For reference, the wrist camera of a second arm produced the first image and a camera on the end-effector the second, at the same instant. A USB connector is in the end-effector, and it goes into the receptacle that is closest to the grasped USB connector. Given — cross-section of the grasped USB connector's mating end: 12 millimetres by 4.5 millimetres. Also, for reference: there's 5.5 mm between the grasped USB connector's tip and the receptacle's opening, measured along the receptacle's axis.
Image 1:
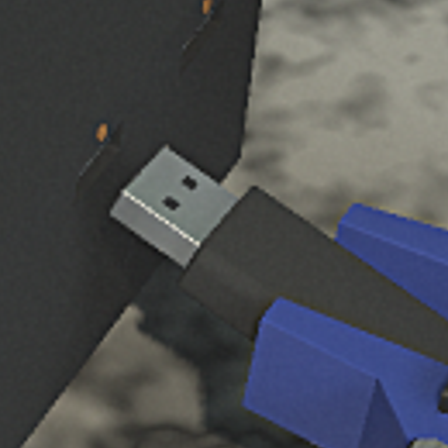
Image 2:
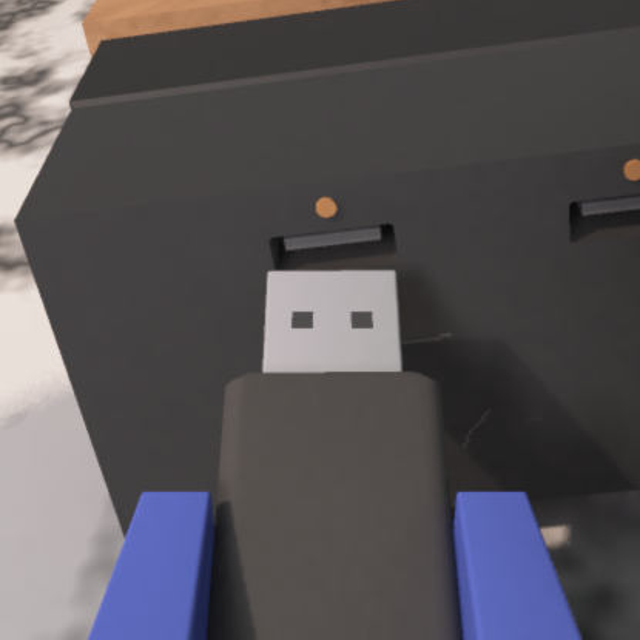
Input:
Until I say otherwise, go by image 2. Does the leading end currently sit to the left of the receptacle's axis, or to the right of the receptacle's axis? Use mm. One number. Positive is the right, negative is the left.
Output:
-0.2
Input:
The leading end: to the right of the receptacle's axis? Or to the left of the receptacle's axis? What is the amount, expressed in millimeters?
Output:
0.2 mm left
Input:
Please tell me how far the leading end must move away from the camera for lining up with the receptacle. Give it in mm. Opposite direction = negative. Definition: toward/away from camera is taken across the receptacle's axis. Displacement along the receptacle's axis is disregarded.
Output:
0.0
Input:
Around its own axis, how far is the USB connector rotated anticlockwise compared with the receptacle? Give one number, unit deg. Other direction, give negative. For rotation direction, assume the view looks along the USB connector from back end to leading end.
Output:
-8
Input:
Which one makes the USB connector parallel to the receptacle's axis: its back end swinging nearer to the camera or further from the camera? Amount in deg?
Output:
18° nearer
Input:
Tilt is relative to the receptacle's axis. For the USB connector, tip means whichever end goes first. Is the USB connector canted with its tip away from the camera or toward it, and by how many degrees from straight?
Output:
Tip toward the camera, 18°
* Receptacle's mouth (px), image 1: (98, 163)
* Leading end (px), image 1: (136, 179)
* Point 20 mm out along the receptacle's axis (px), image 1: (241, 218)
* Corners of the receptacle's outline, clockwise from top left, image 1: (122, 121), (120, 150), (74, 206), (76, 177)
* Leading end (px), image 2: (331, 283)
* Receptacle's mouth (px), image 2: (333, 251)
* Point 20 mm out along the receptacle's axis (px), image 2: (334, 386)
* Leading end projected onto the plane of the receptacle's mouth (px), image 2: (331, 251)
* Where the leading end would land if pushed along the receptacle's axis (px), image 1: (97, 164)
